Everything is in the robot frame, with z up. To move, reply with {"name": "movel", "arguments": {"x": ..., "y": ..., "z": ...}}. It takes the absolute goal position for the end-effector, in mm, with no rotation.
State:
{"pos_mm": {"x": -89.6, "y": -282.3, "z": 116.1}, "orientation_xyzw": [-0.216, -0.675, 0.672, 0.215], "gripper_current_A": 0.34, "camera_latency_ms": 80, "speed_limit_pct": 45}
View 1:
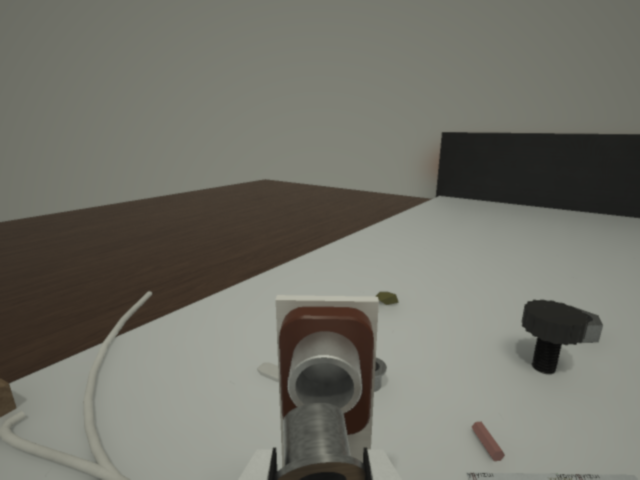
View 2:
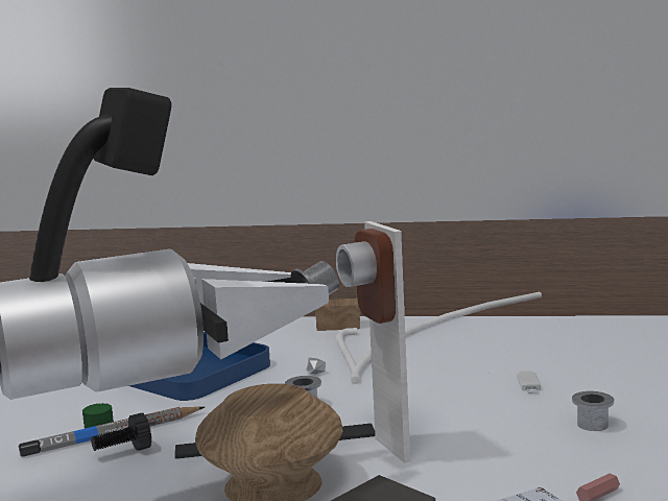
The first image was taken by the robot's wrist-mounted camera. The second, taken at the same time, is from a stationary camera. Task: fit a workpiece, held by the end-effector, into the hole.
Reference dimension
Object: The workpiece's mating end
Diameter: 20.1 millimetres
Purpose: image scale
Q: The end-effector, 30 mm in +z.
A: {"name": "movel", "arguments": {"x": -89.6, "y": -282.3, "z": 146.1}}
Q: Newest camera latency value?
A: 80 ms
